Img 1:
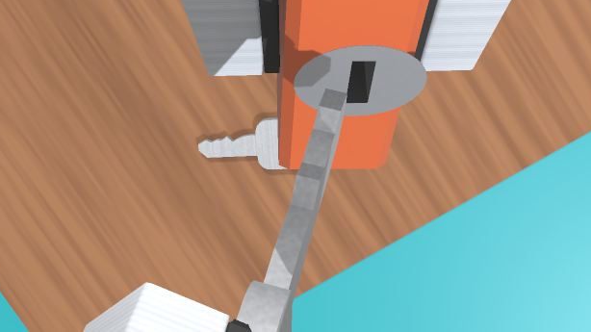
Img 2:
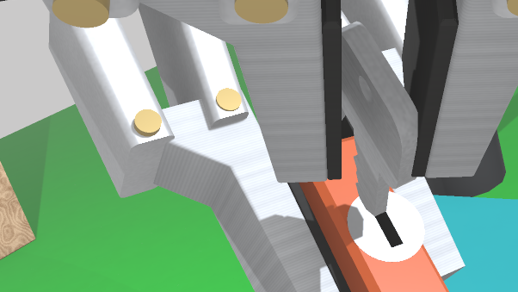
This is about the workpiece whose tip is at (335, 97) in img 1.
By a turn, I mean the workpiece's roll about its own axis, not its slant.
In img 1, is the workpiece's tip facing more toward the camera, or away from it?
away

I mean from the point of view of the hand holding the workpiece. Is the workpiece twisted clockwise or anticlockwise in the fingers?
anticlockwise

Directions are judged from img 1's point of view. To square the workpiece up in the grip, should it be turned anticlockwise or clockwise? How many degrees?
25° clockwise

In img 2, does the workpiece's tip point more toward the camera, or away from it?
away

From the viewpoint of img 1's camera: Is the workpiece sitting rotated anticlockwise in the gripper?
yes

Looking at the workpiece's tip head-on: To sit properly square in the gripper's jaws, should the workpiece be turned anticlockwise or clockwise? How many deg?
25° anticlockwise
